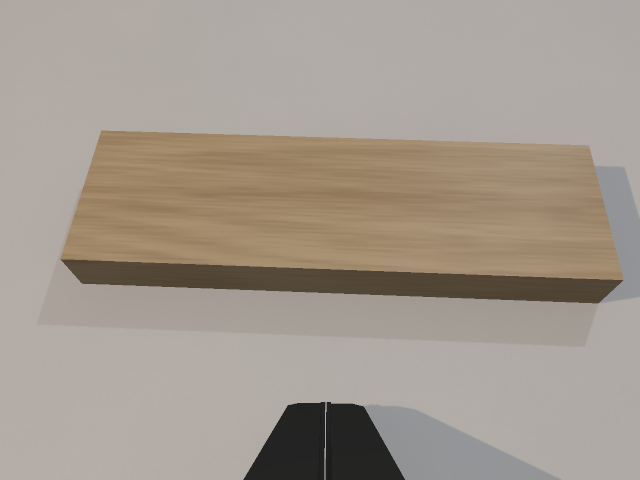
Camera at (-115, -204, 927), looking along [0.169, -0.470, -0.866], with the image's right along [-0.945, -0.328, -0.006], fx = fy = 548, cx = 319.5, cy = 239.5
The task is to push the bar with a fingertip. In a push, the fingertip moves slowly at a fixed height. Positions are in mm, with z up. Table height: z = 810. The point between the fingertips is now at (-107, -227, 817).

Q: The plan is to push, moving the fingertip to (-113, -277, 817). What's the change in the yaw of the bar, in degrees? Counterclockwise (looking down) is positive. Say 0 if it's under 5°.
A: 18

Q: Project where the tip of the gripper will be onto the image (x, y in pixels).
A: (417, 217)

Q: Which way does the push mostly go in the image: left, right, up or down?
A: up

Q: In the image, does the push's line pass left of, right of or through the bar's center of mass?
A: Right of it

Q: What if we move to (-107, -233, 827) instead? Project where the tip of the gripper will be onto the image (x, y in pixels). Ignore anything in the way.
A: (335, 368)

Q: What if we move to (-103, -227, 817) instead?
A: (305, 403)
